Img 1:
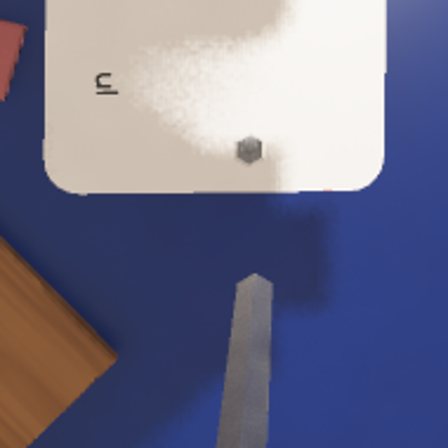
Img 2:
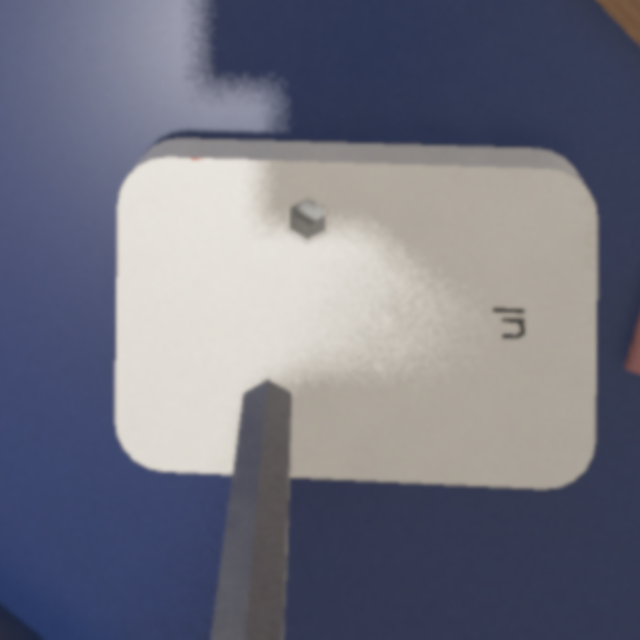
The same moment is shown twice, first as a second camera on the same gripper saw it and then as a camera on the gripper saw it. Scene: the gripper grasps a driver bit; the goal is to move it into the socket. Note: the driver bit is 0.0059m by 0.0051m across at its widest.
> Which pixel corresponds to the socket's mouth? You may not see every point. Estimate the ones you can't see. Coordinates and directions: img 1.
x=249, y=150

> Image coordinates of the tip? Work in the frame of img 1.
x=255, y=292

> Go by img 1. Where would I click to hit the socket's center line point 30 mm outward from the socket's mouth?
x=250, y=207

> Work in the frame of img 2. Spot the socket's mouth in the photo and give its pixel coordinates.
x=307, y=220

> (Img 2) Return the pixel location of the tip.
x=267, y=405

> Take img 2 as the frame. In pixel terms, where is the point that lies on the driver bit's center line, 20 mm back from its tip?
x=257, y=531

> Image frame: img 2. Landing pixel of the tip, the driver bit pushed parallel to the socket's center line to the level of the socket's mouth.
x=304, y=213

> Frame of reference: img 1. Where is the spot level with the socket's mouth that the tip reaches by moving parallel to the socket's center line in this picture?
x=251, y=155

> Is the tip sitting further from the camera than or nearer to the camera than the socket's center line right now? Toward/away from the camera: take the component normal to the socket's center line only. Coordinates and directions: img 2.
nearer

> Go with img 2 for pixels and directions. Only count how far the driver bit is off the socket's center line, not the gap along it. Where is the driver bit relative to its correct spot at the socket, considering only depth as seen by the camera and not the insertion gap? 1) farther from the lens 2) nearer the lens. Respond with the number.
2

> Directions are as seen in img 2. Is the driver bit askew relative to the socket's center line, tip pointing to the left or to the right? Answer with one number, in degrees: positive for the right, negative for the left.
-3

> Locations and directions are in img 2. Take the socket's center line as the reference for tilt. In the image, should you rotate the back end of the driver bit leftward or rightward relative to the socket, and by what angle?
Leftward, 3°

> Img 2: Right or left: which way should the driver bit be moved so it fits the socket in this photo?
right

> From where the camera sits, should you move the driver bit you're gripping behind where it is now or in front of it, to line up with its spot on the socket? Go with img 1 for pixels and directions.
In front

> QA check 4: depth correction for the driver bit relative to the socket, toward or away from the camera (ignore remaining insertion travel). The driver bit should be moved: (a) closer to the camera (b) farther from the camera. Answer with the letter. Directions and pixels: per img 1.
a
